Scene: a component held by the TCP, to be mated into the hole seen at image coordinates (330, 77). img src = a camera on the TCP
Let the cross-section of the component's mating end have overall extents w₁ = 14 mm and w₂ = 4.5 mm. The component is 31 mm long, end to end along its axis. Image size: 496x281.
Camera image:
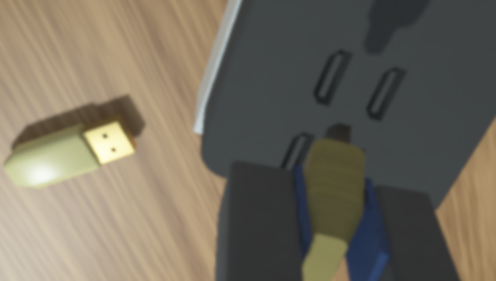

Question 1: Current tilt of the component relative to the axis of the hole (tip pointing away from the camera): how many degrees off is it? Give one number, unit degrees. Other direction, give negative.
-3

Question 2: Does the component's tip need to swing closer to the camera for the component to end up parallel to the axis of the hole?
no

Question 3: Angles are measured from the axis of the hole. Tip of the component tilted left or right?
Right

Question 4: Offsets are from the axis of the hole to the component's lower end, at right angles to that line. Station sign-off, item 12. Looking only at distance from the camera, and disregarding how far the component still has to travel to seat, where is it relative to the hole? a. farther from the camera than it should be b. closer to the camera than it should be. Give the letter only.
a

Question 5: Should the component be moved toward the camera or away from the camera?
toward the camera

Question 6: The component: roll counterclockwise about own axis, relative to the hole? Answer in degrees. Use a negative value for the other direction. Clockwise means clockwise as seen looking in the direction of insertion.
6

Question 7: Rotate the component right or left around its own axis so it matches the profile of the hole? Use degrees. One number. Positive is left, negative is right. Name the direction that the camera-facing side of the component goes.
-6
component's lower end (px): (331, 147)
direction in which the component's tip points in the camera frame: [0.13, -0.62, 0.77]
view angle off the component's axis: 39°
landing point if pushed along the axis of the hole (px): (322, 103)
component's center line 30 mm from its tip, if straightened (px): (350, 245)
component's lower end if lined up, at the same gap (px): (341, 120)
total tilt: 11°
